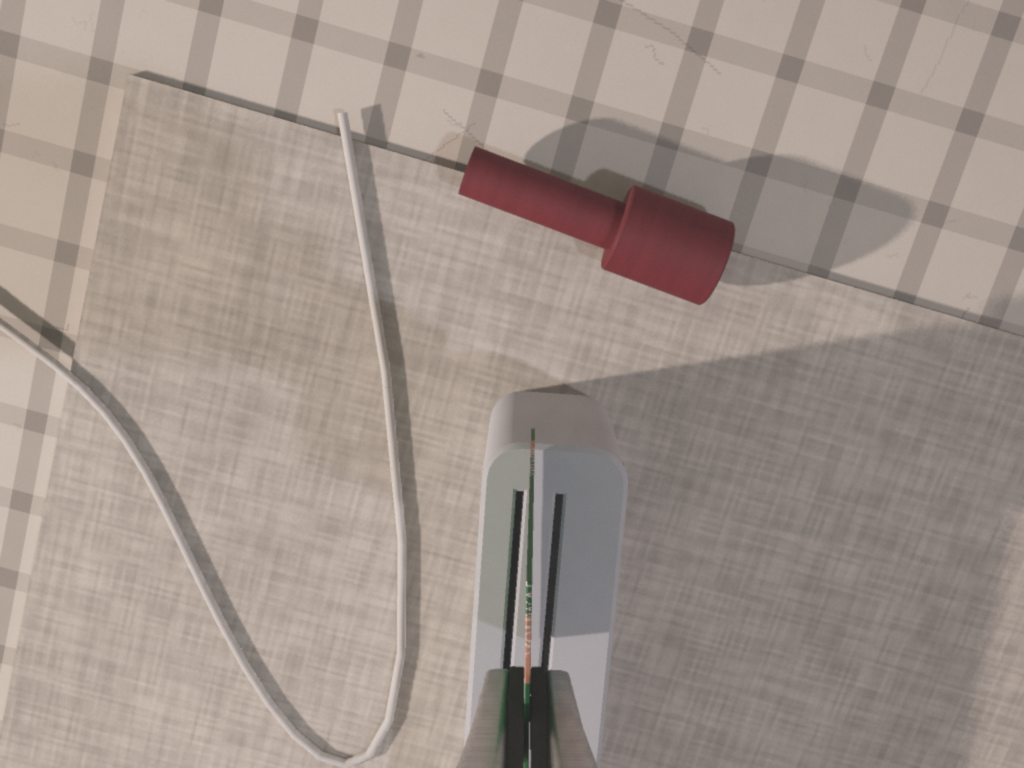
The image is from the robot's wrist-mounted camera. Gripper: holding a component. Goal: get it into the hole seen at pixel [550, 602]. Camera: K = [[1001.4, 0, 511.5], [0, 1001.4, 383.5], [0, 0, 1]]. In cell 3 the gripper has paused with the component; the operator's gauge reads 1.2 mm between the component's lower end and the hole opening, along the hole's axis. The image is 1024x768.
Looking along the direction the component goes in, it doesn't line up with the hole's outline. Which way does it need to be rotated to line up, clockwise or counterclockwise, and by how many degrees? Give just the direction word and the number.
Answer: clockwise 3
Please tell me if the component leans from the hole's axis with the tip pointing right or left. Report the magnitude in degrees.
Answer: right, 1°
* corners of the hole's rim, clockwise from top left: [555, 496], [563, 496], [545, 703], [537, 703]
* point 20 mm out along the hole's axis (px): [552, 641]
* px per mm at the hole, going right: 4.1
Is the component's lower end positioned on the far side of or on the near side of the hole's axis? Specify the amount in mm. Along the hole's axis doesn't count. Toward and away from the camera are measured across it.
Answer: near side, 17.2 mm
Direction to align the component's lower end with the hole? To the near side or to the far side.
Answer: far side
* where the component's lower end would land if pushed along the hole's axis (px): [531, 536]
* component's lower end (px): [531, 538]
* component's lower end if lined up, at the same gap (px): [550, 604]
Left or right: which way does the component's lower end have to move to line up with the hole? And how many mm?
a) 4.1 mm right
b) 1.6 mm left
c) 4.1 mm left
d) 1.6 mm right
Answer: a
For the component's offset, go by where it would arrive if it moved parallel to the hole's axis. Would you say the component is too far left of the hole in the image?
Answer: Yes
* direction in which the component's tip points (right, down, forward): [0.03, -0.22, 0.98]
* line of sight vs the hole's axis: 25°
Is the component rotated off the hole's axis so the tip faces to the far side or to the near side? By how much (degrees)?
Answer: 0°
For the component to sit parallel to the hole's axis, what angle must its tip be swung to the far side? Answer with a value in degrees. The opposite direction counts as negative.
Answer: 0
